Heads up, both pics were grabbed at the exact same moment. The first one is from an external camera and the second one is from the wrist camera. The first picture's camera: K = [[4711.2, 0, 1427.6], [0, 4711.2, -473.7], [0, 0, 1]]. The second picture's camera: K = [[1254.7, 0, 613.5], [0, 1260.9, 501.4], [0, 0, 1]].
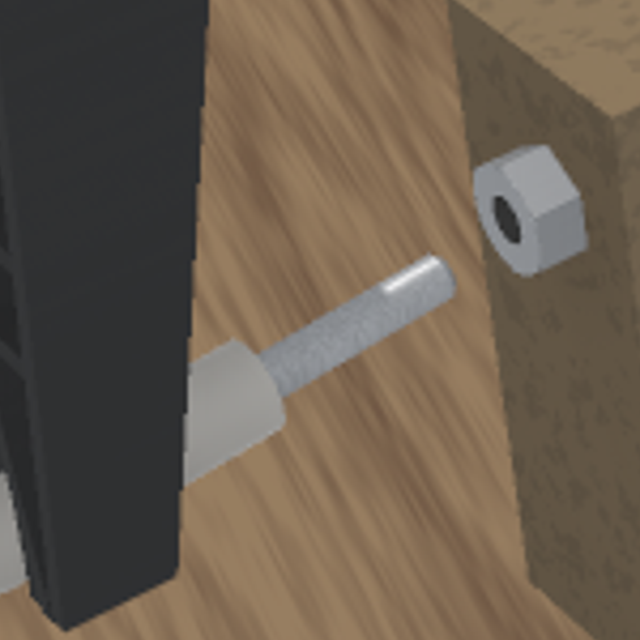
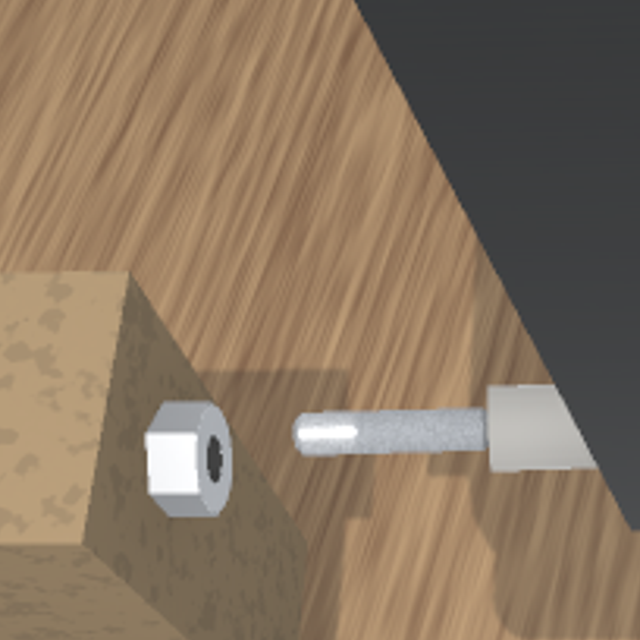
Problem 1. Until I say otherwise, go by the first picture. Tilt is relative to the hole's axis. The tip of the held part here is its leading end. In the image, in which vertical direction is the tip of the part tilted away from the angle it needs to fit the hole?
Up

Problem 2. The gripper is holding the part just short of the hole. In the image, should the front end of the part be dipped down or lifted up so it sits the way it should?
down
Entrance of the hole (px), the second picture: (214, 459)
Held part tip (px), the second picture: (296, 434)
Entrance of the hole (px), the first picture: (507, 220)
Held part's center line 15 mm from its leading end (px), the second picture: (457, 429)
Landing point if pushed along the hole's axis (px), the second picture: (218, 435)
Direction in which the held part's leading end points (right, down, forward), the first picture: [0.71, -0.40, 0.58]
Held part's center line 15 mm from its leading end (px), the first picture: (288, 365)

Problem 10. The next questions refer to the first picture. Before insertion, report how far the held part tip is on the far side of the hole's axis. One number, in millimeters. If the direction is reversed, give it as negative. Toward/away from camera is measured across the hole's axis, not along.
-2

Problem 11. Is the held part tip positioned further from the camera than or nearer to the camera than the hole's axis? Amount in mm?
2 mm nearer
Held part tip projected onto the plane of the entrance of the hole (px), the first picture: (523, 235)

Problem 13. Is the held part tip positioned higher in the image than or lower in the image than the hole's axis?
Lower
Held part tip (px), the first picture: (445, 272)
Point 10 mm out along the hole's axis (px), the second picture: (321, 457)
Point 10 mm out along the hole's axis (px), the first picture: (401, 271)
